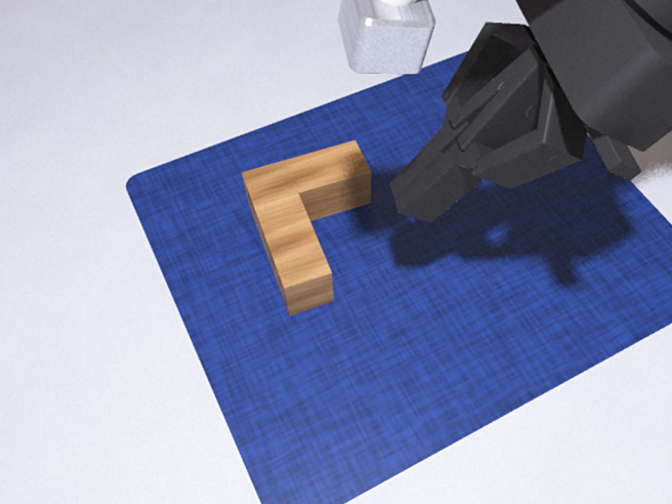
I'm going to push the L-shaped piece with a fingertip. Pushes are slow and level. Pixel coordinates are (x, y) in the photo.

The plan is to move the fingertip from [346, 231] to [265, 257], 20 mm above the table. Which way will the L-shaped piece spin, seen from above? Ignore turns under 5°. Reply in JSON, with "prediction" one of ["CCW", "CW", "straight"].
{"prediction": "CW"}
